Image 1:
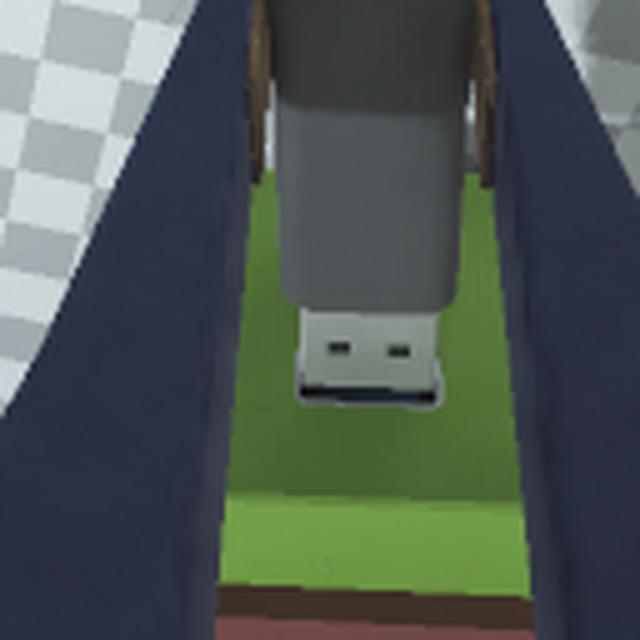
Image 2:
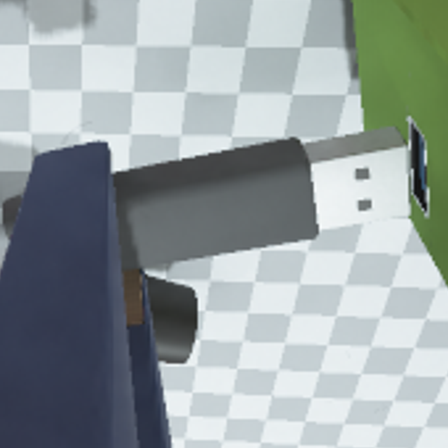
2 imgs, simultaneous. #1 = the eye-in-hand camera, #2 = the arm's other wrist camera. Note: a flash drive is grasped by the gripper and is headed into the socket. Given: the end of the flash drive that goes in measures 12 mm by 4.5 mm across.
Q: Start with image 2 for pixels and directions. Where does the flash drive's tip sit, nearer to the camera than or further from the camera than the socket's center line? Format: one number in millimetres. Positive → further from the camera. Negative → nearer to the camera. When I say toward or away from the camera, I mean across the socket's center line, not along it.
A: -0.2
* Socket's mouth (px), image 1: (367, 377)
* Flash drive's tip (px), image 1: (367, 367)
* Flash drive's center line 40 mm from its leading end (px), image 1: (370, 43)
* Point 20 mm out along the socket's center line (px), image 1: (367, 232)
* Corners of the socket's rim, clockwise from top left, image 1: (301, 351), (435, 355), (437, 404), (299, 399)
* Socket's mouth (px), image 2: (418, 167)
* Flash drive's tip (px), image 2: (403, 170)
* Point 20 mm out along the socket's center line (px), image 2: (261, 196)
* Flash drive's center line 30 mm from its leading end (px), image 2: (174, 212)
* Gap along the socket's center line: 1.8 mm
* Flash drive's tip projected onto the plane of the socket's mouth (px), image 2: (418, 167)
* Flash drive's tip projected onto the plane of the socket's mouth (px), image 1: (368, 379)
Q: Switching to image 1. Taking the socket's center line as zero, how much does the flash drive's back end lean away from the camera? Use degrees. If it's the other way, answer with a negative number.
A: 0.0
